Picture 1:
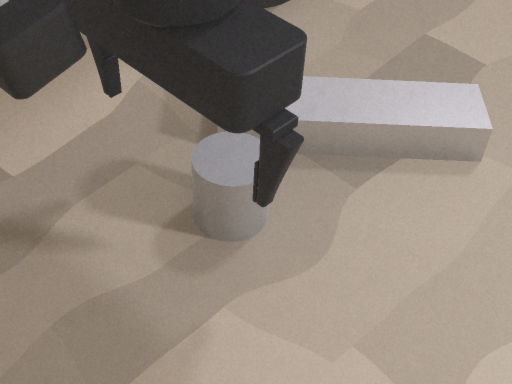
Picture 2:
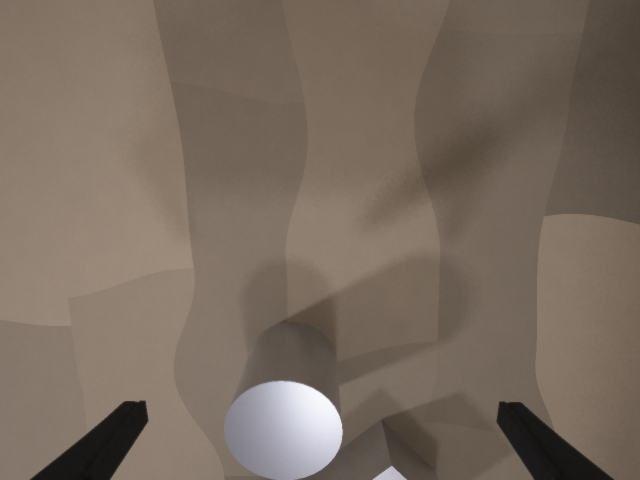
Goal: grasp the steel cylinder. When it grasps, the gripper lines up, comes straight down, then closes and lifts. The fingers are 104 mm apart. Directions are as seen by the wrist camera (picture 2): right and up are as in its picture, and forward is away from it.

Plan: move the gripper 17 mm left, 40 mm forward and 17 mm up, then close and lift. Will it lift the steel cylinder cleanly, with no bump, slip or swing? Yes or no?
No

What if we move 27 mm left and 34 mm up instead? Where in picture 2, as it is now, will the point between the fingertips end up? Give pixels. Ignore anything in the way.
(230, 295)

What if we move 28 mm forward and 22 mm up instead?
(322, 315)

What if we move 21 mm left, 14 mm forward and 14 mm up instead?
(258, 347)

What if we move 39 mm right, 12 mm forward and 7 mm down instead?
(440, 412)
